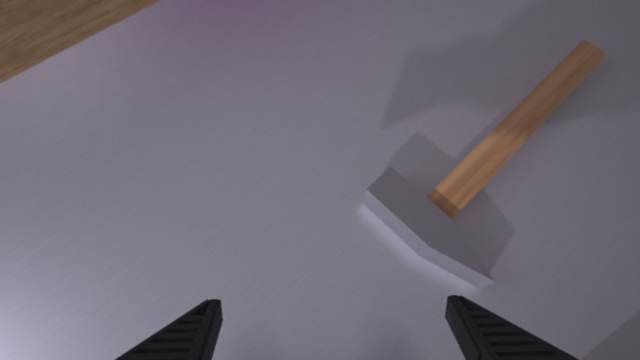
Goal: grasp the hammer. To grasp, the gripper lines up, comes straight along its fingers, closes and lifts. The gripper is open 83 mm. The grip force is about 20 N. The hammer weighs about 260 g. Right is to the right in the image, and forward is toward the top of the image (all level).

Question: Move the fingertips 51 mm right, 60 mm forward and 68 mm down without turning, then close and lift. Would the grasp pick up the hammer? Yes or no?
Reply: Yes

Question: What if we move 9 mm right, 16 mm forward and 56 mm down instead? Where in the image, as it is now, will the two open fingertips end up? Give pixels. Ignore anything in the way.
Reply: (264, 290) and (424, 287)

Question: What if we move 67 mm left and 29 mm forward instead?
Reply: (59, 232) and (271, 230)
